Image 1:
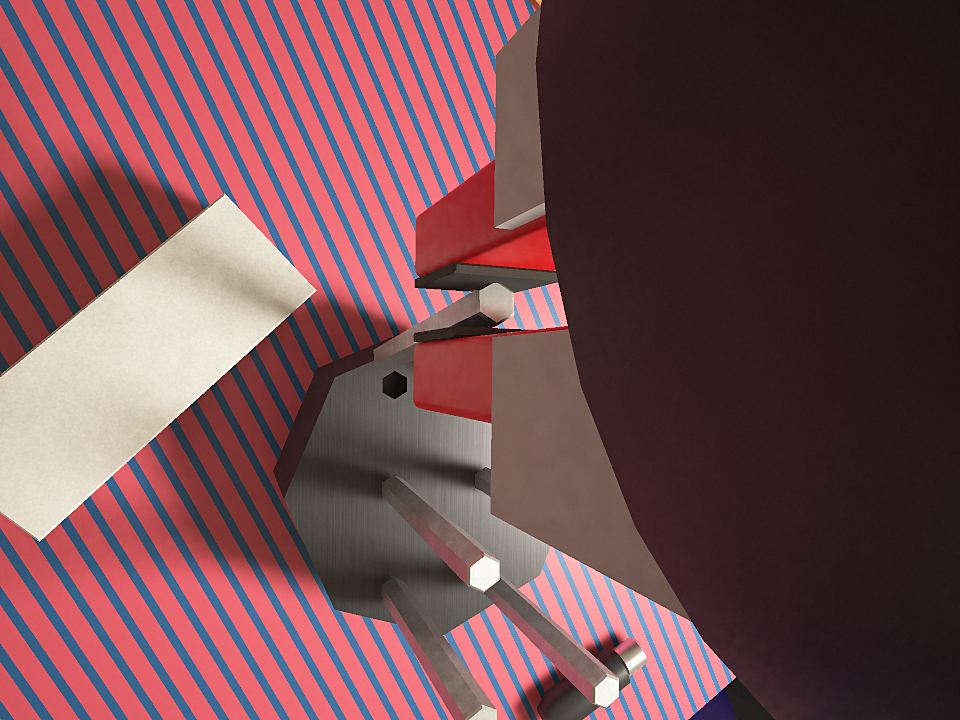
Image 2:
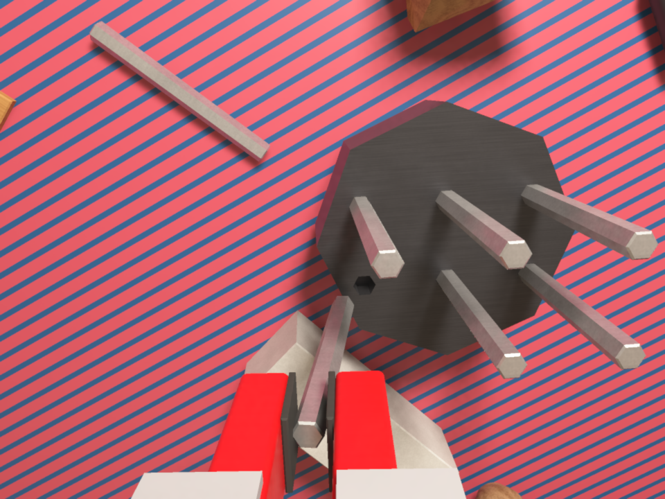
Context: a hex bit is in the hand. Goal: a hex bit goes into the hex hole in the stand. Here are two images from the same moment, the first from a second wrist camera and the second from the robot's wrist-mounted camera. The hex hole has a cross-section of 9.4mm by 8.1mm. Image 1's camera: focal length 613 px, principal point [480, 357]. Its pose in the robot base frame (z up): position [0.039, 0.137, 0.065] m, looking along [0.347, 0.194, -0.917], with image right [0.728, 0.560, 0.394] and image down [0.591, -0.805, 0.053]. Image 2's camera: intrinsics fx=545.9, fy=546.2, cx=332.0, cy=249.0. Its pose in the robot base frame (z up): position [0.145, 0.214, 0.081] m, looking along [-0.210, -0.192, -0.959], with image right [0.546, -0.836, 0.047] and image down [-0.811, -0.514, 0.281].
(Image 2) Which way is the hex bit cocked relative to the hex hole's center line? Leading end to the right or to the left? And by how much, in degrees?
right, 10 deg

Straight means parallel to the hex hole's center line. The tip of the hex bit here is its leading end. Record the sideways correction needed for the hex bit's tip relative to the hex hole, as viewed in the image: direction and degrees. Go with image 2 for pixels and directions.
Left, 10°

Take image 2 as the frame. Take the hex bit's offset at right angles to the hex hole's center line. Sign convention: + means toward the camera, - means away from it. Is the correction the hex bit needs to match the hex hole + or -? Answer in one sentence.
The correction is +.

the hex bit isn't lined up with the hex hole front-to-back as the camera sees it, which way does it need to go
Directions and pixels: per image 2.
forward, toward the camera

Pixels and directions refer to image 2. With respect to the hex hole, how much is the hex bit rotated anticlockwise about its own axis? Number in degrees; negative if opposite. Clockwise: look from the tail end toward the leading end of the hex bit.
-2

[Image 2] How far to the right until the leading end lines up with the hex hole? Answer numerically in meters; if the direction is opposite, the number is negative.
0.0101
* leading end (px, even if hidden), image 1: [385, 357]
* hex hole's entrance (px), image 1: [394, 385]
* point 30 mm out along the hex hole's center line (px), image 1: [423, 395]
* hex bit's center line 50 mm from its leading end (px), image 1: [436, 331]
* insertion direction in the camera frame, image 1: [-0.39, -0.05, 0.92]
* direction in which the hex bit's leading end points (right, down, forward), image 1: [-0.38, 0.12, 0.92]
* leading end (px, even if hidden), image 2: [343, 304]
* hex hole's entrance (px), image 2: [364, 285]
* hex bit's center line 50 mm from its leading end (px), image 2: [325, 367]
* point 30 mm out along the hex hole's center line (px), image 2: [373, 314]
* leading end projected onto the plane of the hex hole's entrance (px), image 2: [342, 298]
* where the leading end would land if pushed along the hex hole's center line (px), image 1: [380, 356]
